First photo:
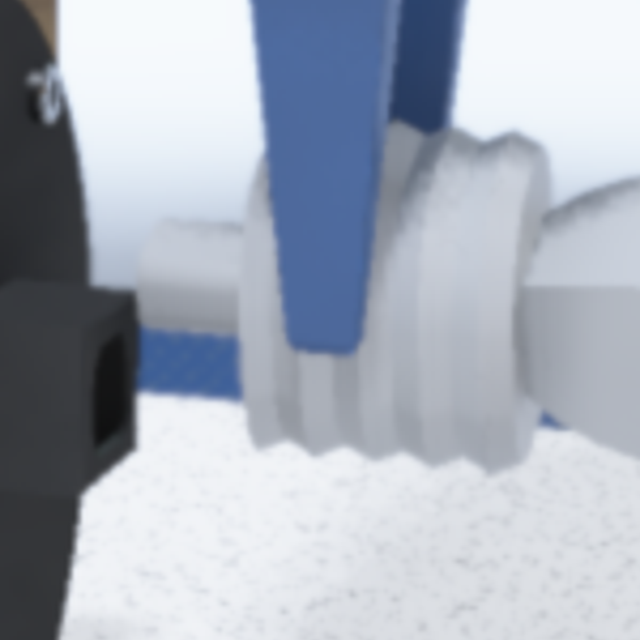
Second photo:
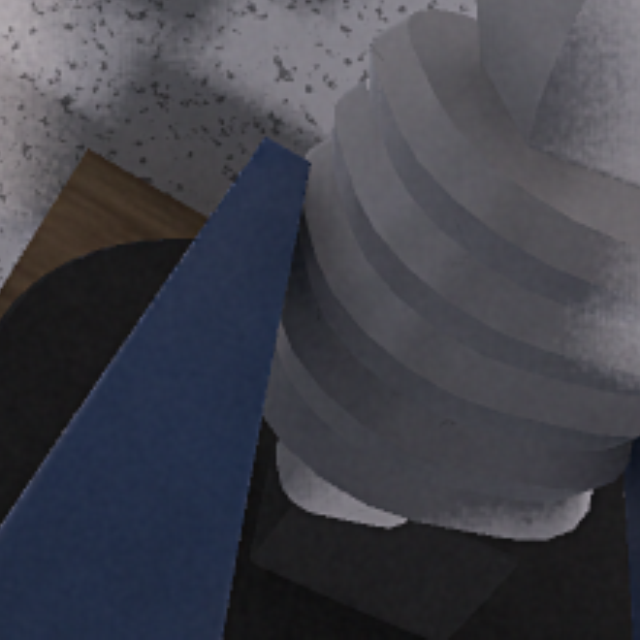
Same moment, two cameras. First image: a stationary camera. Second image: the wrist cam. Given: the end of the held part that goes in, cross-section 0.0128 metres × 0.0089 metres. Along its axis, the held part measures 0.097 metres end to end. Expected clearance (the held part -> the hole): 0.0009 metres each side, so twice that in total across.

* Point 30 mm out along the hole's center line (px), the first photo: (401, 419)
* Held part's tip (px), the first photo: (151, 271)

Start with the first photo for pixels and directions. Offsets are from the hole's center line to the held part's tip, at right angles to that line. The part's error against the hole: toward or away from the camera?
Away

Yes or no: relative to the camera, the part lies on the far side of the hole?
Yes
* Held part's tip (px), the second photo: (339, 484)

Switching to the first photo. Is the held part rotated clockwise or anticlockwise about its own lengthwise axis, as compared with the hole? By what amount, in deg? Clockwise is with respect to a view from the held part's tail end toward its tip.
18° anticlockwise

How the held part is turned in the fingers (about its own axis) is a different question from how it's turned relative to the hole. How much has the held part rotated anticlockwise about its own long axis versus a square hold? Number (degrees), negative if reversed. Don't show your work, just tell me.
18
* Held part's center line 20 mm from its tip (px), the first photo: (338, 287)
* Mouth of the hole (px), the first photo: (113, 391)
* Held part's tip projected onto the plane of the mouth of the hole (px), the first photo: (138, 270)

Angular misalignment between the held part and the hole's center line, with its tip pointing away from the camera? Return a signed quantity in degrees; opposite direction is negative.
-1
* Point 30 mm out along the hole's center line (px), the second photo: (600, 235)
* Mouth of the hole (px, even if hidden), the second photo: (424, 459)
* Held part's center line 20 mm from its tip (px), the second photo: (455, 327)
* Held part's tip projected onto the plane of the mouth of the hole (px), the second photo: (332, 494)
